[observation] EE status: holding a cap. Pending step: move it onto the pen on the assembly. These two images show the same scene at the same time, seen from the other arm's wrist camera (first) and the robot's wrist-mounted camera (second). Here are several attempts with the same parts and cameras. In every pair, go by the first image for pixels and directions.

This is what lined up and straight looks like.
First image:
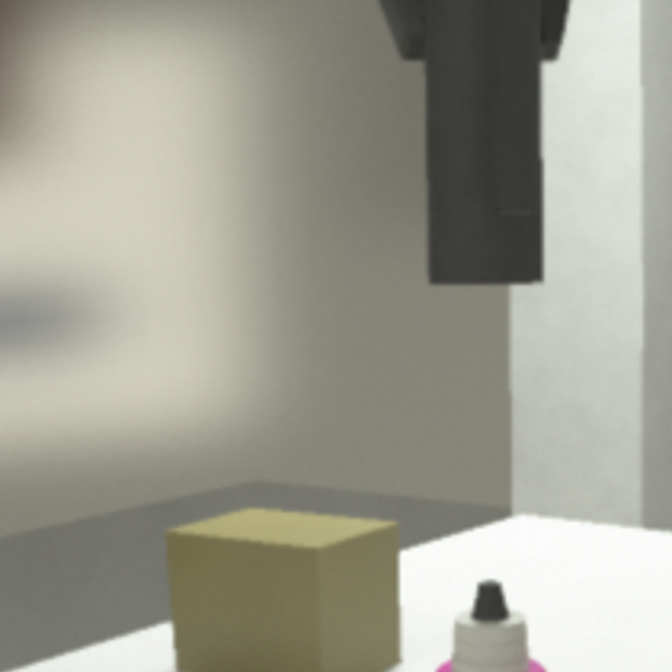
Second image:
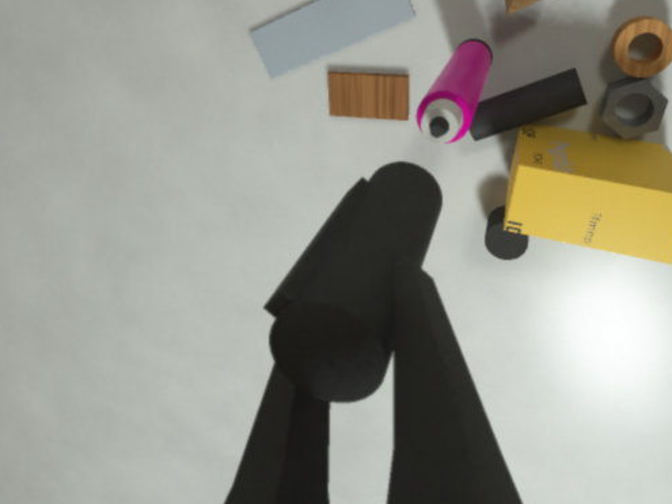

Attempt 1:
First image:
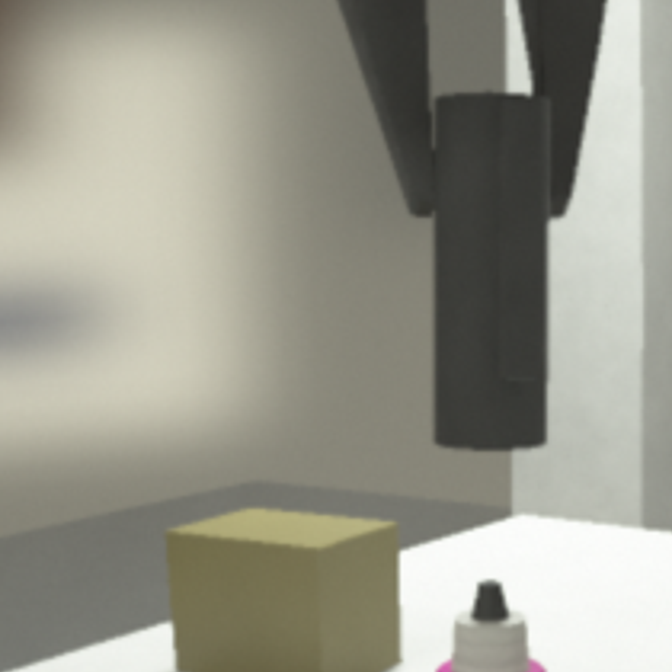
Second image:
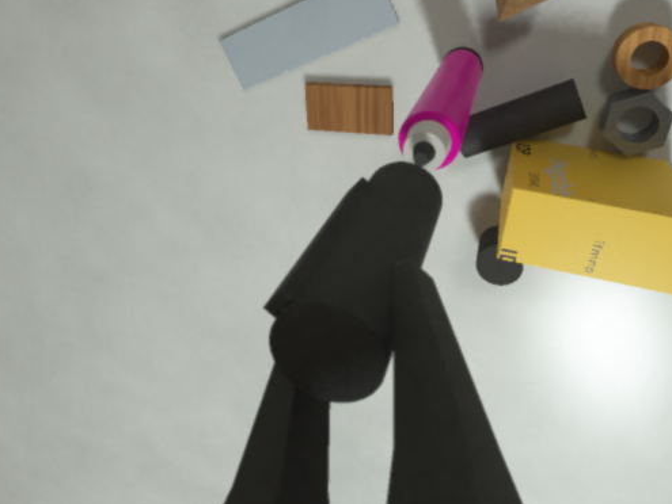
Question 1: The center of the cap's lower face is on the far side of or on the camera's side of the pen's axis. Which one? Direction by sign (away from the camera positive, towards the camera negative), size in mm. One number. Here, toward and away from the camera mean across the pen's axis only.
0
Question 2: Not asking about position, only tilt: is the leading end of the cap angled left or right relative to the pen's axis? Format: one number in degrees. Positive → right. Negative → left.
-1
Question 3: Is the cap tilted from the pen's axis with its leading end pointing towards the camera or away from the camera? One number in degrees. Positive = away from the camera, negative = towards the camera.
0
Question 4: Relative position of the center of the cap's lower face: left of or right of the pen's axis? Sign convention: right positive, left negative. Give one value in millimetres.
0
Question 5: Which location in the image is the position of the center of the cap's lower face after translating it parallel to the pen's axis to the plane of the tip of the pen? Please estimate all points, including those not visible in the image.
[491, 581]
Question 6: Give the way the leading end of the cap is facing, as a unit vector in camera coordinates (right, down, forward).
[0.00, 0.96, 0.27]
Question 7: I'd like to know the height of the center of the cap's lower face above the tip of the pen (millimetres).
23 mm

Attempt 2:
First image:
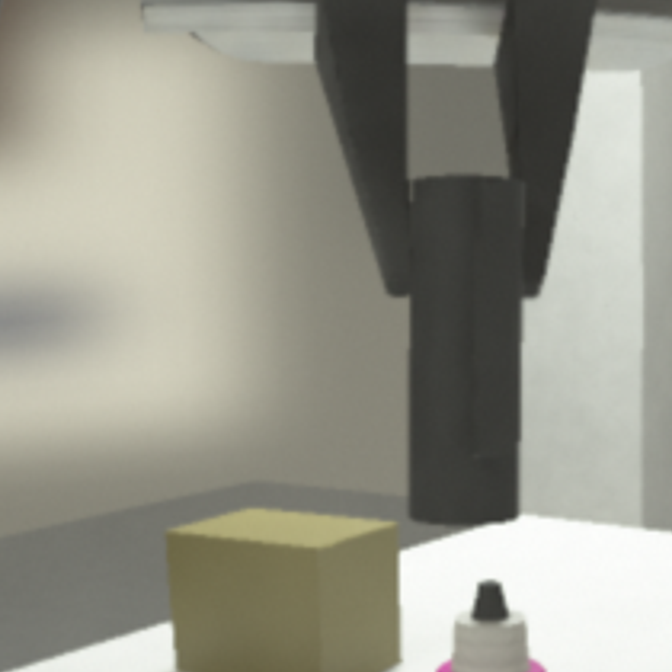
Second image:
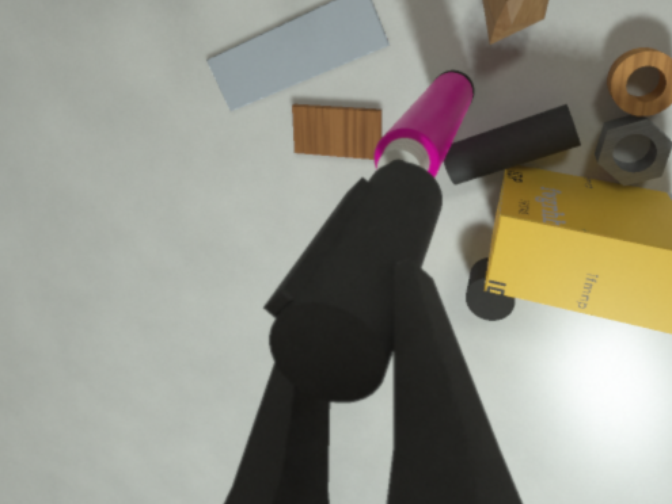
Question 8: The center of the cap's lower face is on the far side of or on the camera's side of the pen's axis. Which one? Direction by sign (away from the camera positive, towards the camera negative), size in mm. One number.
3
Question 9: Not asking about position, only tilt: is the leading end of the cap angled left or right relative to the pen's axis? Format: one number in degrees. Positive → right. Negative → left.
-2
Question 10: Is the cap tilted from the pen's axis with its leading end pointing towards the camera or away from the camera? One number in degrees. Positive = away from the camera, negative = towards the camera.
-3
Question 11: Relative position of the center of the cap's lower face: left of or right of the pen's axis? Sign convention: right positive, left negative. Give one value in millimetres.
-4
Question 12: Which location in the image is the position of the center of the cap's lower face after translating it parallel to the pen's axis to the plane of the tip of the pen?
[464, 579]
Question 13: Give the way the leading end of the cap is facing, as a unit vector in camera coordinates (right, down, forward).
[-0.01, 0.98, 0.21]
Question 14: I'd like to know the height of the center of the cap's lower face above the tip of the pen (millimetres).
10 mm
